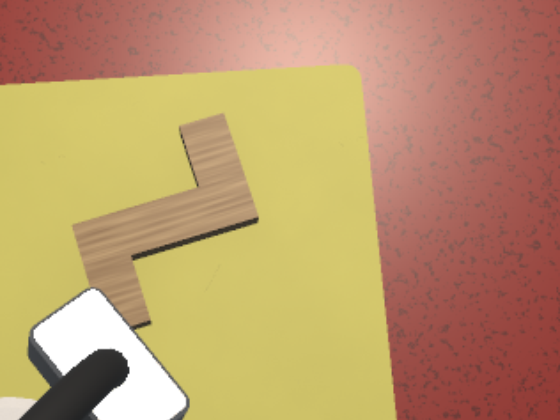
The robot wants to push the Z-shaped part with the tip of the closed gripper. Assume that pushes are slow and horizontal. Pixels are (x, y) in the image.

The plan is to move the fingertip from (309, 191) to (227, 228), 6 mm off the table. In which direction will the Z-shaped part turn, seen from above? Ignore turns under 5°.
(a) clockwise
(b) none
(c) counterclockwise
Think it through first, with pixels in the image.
In the image, it goes mostly left.
The center of mass is at (165, 223).
The push's line passes below the center of mass.
Pushing left, below the center of mass, turns it clockwise.
Answer: a
